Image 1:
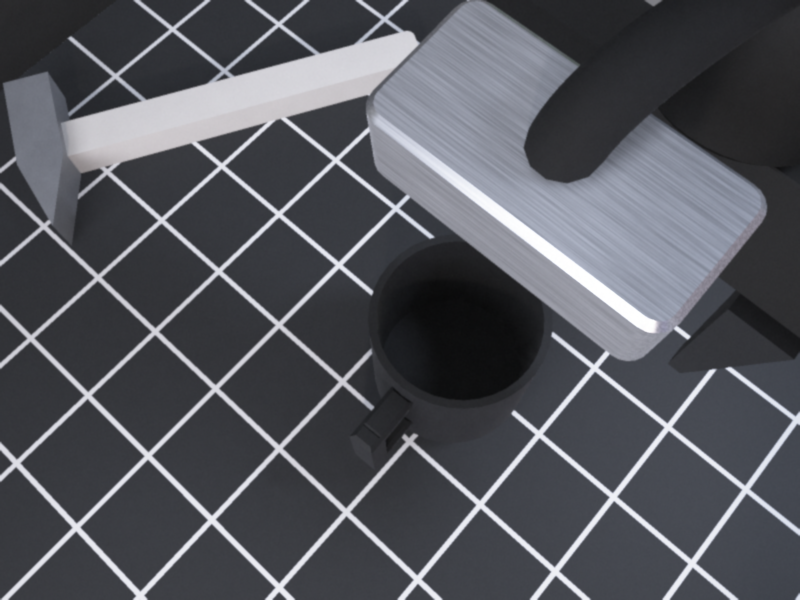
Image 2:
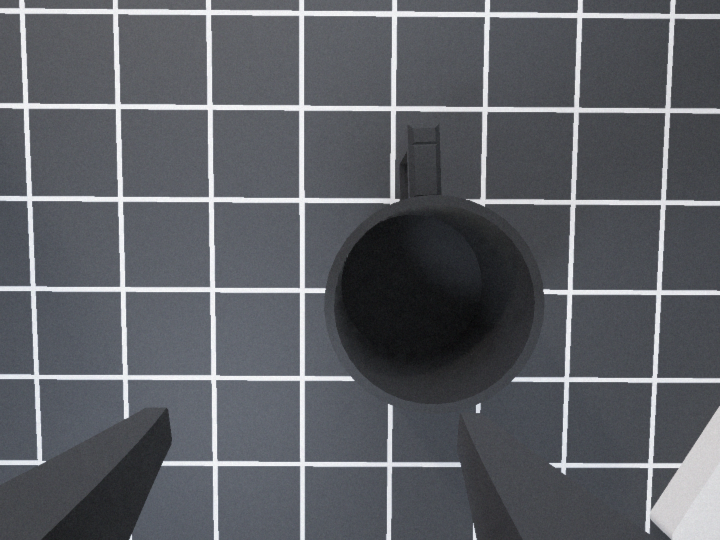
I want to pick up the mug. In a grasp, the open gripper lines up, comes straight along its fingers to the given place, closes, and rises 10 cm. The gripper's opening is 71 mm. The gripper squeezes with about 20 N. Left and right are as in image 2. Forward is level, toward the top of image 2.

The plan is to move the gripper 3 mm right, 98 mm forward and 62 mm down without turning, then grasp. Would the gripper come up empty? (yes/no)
yes

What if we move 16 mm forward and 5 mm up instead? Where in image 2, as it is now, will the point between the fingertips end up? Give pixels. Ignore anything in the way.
(311, 367)

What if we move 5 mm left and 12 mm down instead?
(300, 409)

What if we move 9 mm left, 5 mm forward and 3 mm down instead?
(280, 404)

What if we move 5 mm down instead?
(316, 418)

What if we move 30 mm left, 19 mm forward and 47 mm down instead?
(238, 319)

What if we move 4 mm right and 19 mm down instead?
(332, 401)
